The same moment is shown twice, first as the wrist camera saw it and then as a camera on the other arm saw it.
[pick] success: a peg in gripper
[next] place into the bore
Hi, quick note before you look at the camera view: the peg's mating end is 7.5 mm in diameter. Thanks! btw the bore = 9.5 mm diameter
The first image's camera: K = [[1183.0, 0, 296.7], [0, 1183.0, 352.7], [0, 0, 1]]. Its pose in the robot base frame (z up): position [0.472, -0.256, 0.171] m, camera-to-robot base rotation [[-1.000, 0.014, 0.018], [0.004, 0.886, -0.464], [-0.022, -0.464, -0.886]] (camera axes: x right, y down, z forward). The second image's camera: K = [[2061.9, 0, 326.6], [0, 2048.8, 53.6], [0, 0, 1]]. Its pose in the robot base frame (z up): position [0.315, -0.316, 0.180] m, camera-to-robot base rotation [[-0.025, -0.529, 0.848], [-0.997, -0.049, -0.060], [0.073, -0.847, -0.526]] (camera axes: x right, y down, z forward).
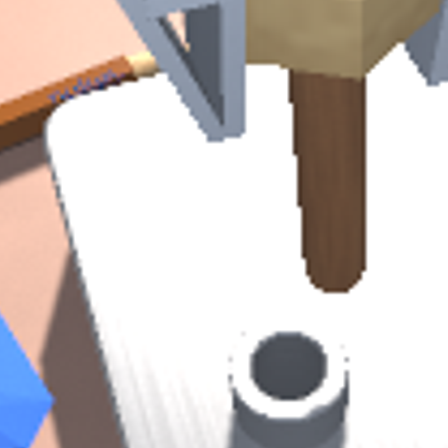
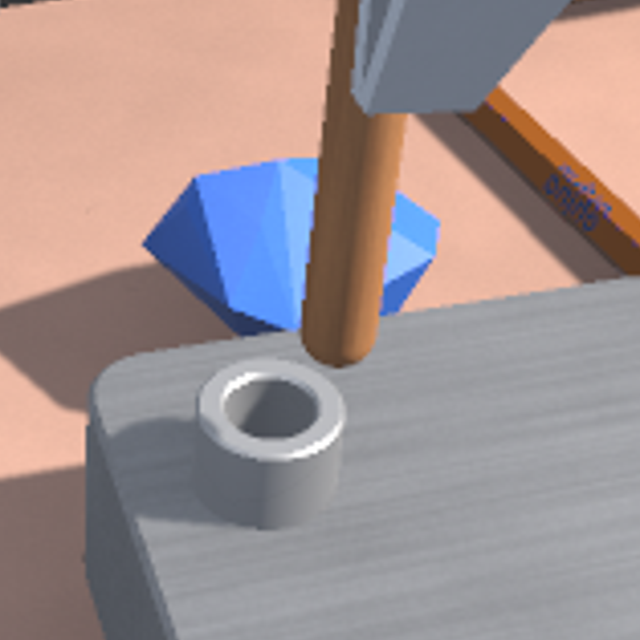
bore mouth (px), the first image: x=288, y=365
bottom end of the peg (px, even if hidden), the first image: x=335, y=280
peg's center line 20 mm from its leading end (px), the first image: x=331, y=178
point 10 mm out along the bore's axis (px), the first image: x=286, y=328
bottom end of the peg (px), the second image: x=334, y=358
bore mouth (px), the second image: x=270, y=405
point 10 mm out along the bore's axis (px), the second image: x=276, y=330
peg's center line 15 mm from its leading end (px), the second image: x=350, y=234
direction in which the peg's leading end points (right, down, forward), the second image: [-0.10, 0.86, 0.50]
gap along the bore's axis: 1.16 cm
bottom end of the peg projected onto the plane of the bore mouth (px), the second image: x=325, y=447
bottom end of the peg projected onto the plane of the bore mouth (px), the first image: x=334, y=326

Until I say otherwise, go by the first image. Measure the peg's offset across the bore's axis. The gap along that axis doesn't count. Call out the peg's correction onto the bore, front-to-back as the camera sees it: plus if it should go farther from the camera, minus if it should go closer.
-5.5 mm

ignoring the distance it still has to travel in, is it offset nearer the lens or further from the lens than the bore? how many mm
further from the lens, 5.5 mm

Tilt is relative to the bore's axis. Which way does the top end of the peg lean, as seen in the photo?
Left

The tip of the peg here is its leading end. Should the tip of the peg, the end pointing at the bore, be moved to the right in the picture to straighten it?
No

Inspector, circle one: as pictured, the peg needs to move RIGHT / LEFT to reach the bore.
Left

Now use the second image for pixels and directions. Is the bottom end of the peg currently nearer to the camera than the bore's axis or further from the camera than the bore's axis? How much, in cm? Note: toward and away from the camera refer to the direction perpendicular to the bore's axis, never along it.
0.56 cm nearer

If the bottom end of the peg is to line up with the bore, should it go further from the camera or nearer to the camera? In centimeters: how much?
0.56 cm further
